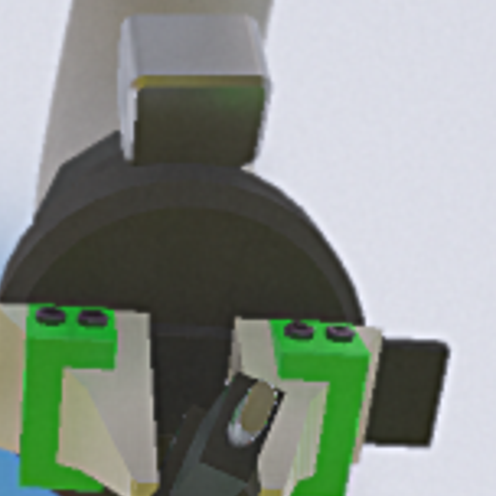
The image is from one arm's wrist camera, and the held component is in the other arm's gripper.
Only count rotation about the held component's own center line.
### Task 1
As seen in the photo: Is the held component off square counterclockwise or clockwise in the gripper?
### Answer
Clockwise
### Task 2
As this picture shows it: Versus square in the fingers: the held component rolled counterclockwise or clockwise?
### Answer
Clockwise
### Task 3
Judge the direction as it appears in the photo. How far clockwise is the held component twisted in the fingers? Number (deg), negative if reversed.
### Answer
22
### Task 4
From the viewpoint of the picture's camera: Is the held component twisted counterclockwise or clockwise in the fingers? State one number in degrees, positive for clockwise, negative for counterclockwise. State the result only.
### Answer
22
